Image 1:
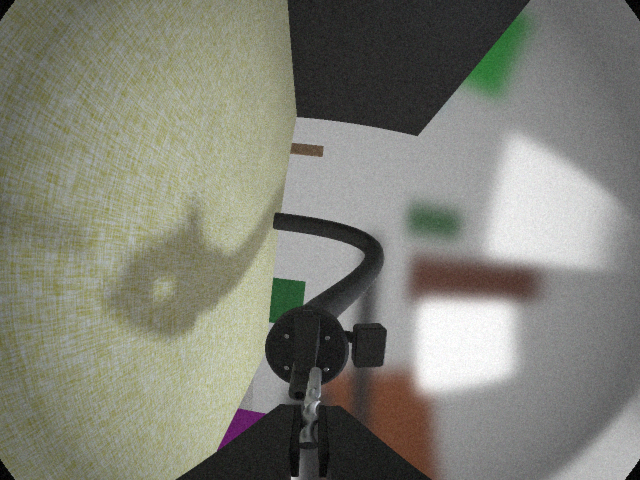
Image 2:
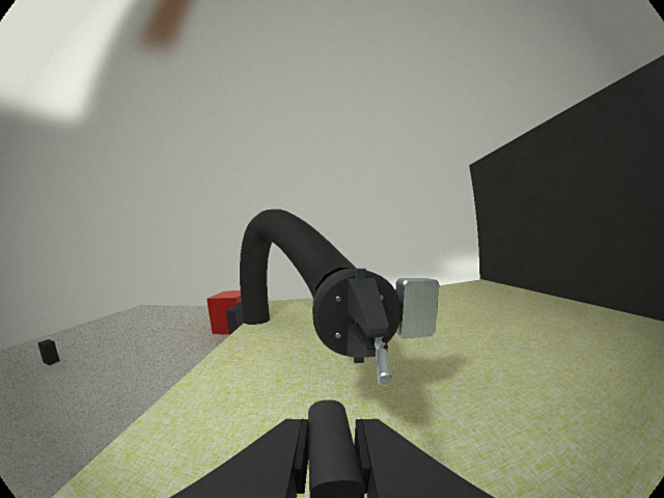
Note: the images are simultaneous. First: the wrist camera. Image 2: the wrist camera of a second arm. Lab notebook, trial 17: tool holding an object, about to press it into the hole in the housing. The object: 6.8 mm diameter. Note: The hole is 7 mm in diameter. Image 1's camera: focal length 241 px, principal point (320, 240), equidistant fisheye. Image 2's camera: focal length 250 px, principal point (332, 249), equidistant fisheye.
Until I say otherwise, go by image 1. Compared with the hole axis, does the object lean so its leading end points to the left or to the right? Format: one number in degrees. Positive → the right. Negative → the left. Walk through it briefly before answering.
Leading end at (315, 371)
50 mm back along its center line: (311, 408)
If it were straight, that would be at (316, 429)
The difference has a component of 6.1 px to the left
At about 2.49 px/mm, that's 6.1 / 2.49 = 2.4 mm
Its back end leans asin(2.4 / 50) = 3° that way, so its leading end points to the right
=> 3
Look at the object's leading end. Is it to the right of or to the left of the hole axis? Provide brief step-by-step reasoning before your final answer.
Leading end at (315, 371), hole at (299, 395)
Gap along the axis ≈ 11.3 mm
Pushed straight in, it lands at (315, 363)
Its miss has a component of 14.9 px to the right
Scale that way ≈ 1.54 px/mm
Offset = 14.9 / 1.54 = 9.7 mm
=> Right
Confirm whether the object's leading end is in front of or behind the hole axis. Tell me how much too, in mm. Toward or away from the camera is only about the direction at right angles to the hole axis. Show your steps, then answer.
Image 1: leading end at (315, 371), hole at (299, 395)
Image 2: leading end at (385, 380), hole at (326, 418)
Let g be the gap along the axis, d the offset away from image 1's camera, and s the offset to the right in image 1
s ≈ 9.7 mm
In image 1 it looks -15.5 mm out along the axis: 0.6 g + 0.8 d - 0.04 s = -15.5
In image 2 it looks 27.8 mm across the axis (right is positive): -1.0 d + 0.05 s = 27.8
Solving: g = 11.2 mm, d = -27.3 mm
=> In front, 27.3 mm
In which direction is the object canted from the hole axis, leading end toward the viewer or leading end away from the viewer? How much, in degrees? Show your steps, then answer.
Leading end at (315, 371)
50 mm back along its center line: (311, 408)
If it were straight, that would be at (316, 429)
The difference has a component of 18.2 px toward the viewer
At about 1.68 px/mm, that's 18.2 / 1.68 = 10.8 mm
Its back end leans asin(10.8 / 50) = 12° that way, so its leading end points away from the viewer
=> Away, 12°
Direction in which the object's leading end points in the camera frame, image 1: [0.02, 0.22, 0.97]
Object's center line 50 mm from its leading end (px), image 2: (379, 344)
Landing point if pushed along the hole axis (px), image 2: (392, 392)
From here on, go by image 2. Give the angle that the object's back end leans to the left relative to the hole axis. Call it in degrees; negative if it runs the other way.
-11
